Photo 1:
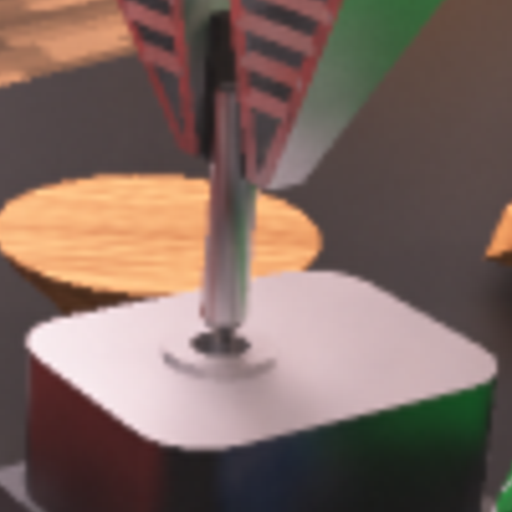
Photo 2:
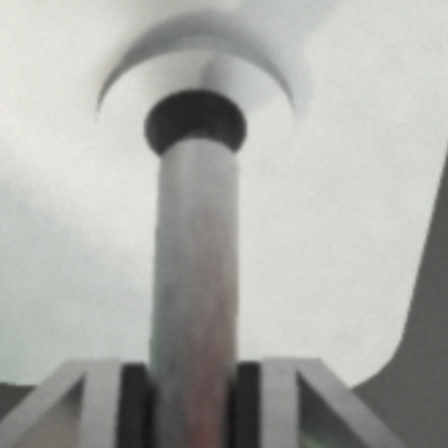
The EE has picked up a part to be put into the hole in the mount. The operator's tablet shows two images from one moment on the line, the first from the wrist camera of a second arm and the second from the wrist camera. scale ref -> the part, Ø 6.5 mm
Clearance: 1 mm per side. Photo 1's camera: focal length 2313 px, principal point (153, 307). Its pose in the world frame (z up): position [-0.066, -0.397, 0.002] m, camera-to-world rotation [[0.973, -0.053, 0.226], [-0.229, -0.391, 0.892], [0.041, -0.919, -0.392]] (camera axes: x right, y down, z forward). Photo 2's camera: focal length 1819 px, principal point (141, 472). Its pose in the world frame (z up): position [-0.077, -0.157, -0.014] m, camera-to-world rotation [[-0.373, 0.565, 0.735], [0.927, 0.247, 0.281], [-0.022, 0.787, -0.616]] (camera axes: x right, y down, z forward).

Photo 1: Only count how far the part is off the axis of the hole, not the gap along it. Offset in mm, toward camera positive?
-0.6 mm
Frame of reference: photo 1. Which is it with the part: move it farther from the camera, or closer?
Move it closer to the camera, 0.6 mm.
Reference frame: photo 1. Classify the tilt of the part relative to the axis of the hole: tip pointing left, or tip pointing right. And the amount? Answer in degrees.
1° left
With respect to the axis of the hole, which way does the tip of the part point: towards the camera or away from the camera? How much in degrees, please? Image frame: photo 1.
0°
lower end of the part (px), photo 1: (221, 341)
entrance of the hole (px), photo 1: (220, 344)
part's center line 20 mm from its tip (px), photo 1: (232, 205)
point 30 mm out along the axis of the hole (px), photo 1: (232, 136)
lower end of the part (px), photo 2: (199, 136)
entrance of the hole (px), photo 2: (195, 129)
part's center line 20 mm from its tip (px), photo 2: (194, 321)
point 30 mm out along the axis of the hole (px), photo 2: (193, 417)
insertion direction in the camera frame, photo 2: [0.02, -0.79, 0.62]
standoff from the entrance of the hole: 0.2 mm
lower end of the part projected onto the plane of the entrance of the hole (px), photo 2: (199, 135)
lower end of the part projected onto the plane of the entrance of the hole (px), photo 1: (221, 342)
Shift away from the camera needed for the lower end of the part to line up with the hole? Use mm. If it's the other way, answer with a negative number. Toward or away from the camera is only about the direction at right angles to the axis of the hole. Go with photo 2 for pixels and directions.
-0.6
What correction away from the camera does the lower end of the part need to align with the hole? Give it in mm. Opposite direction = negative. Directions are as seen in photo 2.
-0.6
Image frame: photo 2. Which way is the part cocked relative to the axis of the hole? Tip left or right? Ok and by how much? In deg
1° right
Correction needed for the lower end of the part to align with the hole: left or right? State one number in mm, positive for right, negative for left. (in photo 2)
-0.4
